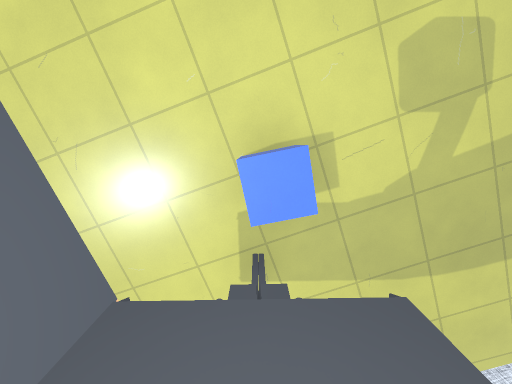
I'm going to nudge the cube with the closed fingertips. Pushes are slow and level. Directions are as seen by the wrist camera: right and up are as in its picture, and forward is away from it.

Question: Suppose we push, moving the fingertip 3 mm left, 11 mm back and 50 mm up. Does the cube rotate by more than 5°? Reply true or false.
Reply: true
